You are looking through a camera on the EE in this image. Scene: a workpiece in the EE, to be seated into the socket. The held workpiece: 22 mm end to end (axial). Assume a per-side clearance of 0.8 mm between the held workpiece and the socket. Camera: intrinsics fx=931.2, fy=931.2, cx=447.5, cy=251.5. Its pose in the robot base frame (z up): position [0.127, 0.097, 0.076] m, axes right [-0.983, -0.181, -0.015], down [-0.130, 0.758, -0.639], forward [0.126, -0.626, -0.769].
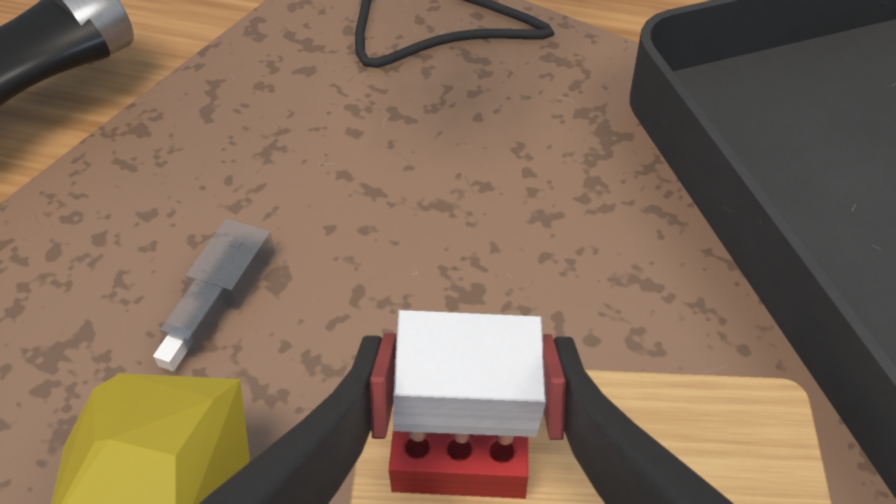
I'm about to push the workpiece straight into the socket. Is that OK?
No. Swing the workpiece's top 4 degrees left, pivoting on its bottom. Twist it 3 degrees clockwise, as seen from its top. Then guide it straight in.

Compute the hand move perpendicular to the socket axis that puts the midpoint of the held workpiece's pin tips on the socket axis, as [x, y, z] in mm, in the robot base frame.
[0.2, -0.1, 0.0]

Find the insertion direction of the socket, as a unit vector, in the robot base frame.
[0.00, 0.00, -1.00]

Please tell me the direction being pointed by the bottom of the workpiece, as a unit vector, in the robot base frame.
[0.07, -0.01, -1.00]

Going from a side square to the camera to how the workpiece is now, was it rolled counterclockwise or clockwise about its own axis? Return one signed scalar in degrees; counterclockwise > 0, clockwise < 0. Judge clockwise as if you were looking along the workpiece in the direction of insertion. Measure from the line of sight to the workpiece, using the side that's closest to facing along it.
7
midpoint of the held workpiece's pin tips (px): (461, 416)
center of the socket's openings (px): (460, 428)
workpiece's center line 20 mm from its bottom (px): (469, 358)
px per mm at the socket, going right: 5.2
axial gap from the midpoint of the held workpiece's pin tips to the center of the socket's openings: 5 mm
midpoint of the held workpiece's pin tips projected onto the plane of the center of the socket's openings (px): (461, 429)
